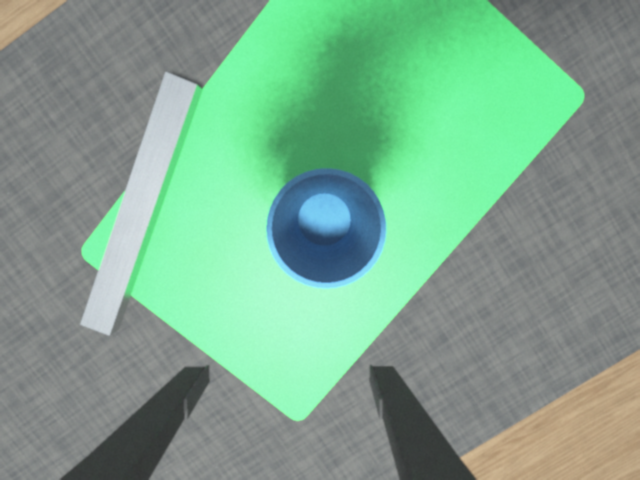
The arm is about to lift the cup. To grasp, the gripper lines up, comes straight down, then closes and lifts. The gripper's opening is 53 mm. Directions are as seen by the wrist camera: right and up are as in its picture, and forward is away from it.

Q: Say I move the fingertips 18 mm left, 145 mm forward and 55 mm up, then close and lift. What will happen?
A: It's held firmly, and lifts cleanly.

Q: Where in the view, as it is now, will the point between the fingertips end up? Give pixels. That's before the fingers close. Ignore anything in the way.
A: [280, 225]

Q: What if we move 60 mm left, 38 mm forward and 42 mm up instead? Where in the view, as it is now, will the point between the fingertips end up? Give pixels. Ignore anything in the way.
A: [158, 244]

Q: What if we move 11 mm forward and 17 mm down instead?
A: [291, 410]
